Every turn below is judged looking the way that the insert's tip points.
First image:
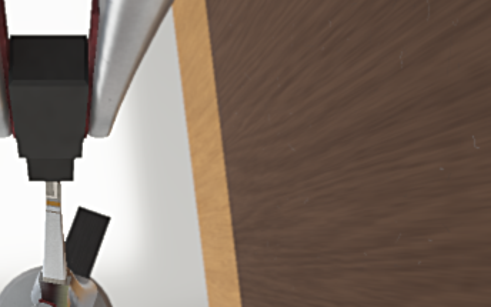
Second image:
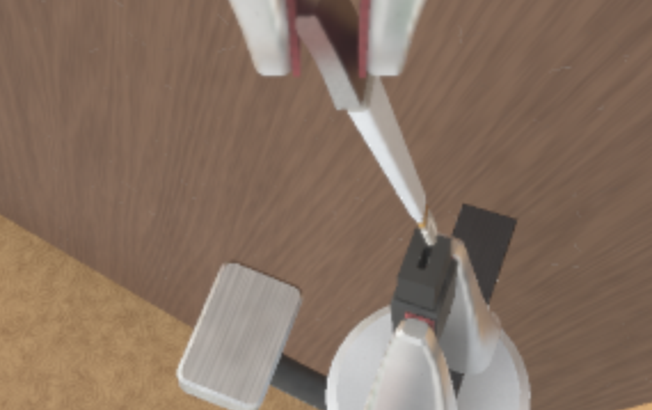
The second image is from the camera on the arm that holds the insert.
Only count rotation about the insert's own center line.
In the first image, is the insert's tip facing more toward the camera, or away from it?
toward
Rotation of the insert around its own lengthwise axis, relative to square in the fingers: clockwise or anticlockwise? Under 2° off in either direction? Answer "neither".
clockwise
